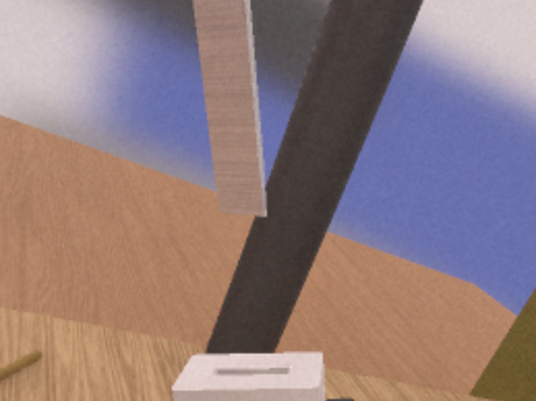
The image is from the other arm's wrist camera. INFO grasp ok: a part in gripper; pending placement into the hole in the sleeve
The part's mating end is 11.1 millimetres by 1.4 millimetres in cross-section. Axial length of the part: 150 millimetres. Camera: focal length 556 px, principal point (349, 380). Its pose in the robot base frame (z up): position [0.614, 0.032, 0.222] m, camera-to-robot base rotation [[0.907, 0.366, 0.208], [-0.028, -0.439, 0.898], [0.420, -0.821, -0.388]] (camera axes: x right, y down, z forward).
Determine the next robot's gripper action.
Roll the part 30 degrees counterclockwise, as seen from its rear end. Shift the part 0.14 cm left and 2.49 cm towards the camera. Then guide it straight in.
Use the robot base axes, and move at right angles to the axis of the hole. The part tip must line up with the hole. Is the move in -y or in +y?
-y
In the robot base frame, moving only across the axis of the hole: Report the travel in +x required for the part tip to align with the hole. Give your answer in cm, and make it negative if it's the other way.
0.25
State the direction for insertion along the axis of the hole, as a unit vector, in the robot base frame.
[0.44, 0.00, -0.90]
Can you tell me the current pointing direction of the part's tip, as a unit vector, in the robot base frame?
[0.44, 0.00, -0.90]
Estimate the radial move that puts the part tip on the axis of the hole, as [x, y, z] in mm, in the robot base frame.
[2.5, -24.8, 1.1]
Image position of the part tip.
(242, 214)
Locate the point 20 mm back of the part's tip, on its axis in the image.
(231, 99)
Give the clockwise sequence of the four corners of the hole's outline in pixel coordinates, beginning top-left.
(217, 367), (288, 366), (286, 373), (213, 374)
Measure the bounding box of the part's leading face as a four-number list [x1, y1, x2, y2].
[220, 212, 266, 216]
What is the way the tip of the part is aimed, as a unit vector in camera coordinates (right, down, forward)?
[0.02, 0.90, 0.44]
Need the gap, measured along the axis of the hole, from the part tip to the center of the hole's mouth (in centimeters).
2.20
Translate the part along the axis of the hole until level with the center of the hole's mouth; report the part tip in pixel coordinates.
(253, 320)
